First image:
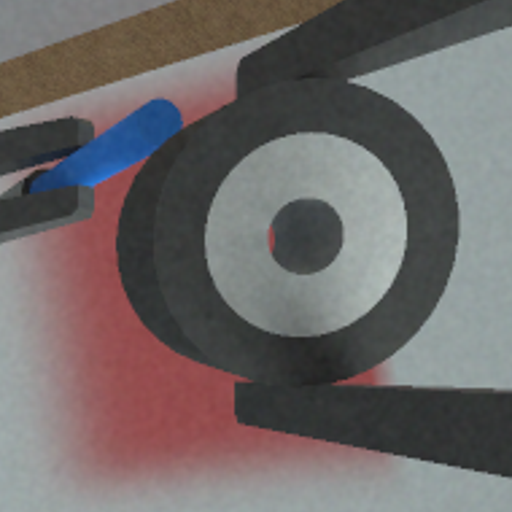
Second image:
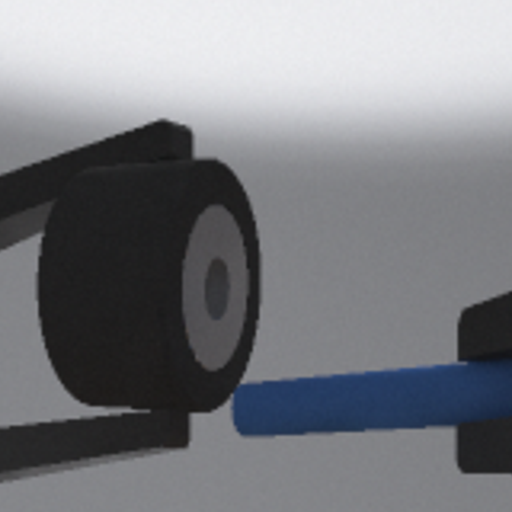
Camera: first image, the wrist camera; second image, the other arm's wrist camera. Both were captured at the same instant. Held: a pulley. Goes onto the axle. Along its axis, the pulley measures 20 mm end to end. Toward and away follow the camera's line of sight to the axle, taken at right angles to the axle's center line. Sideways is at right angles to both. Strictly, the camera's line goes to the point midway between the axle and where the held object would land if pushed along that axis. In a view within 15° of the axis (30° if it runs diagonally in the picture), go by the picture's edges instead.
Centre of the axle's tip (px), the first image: x=160, y=122
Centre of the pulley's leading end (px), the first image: x=242, y=241
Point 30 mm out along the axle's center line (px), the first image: x=276, y=51
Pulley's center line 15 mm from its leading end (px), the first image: x=288, y=237
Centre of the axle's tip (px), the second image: x=245, y=410
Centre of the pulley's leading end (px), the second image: x=217, y=289
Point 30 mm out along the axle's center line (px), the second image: x=75, y=422
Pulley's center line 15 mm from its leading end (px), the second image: x=127, y=290
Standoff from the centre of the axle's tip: 0.0096 m
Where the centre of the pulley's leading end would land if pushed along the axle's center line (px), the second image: x=275, y=279
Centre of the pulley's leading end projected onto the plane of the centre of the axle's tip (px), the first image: x=208, y=250
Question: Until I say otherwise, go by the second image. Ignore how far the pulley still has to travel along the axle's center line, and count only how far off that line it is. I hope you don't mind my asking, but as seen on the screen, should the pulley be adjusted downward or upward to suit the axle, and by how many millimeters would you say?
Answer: Downward, 17.2 mm
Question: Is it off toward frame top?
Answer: Yes
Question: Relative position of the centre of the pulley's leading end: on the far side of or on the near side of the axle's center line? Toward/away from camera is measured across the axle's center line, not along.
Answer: Far side
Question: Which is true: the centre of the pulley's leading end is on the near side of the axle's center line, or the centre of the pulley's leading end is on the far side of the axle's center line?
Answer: Far side
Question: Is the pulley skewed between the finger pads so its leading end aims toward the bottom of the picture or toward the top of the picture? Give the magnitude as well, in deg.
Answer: Down, 6°
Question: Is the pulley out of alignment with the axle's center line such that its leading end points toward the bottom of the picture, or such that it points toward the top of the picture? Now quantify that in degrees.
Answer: Down, 8°
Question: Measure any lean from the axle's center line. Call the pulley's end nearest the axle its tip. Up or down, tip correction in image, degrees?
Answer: Up 8°
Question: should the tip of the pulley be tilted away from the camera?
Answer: no
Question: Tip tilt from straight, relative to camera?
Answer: 8° away from the camera.
